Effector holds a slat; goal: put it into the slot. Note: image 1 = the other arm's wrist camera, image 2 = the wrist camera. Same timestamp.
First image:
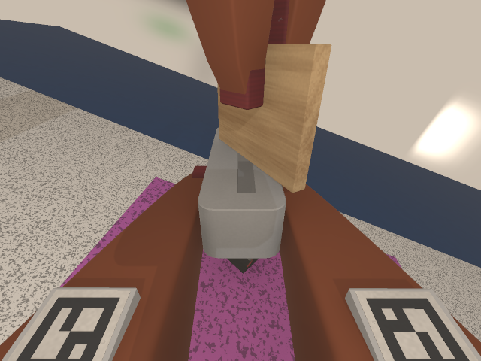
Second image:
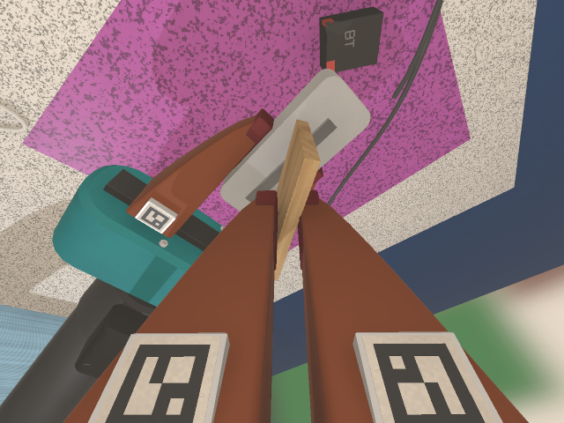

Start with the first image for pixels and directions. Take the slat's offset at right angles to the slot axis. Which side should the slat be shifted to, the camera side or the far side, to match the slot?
The far side, 4.5 mm.
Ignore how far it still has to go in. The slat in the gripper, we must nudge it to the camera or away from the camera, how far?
Away from the camera, 4.5 mm.
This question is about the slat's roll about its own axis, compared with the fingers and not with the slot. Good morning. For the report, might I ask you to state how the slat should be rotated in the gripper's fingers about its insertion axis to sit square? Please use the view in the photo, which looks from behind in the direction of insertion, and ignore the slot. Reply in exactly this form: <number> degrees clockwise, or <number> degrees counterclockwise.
15.3 degrees counterclockwise
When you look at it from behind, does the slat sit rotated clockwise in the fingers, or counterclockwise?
clockwise
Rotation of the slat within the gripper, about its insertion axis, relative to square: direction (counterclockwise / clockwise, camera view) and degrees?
clockwise, 15.3°
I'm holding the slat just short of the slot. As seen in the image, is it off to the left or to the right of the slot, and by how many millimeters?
To the right, 3.6 mm
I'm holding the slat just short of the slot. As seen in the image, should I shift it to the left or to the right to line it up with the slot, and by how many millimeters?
To the left, 3.6 mm
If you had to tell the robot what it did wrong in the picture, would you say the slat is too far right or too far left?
I'd say it's too far right.
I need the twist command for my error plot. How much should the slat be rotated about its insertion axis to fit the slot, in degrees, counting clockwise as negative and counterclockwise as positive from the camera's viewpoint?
-29.3°
